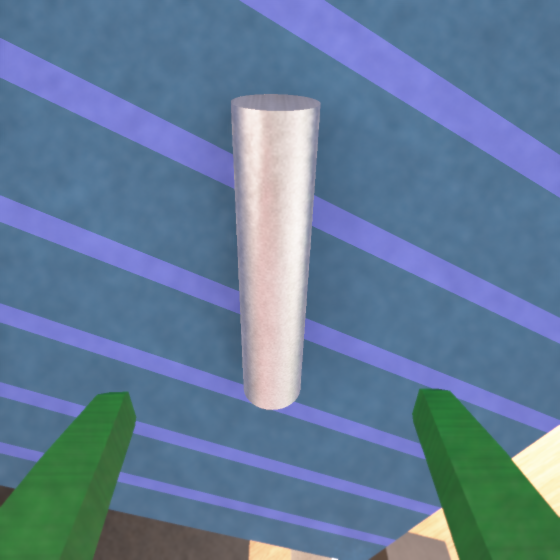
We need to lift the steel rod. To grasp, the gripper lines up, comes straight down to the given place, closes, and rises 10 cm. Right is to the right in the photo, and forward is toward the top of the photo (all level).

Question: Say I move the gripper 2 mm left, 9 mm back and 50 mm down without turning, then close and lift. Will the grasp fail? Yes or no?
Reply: Yes

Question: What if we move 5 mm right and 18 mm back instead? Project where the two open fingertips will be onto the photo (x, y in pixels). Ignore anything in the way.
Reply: [163, 447] and [420, 444]

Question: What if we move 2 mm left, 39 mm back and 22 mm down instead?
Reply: [166, 426] and [369, 424]

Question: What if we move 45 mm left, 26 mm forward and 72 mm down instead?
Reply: [50, 194] and [246, 194]

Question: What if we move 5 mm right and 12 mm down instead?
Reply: [163, 369] and [421, 366]
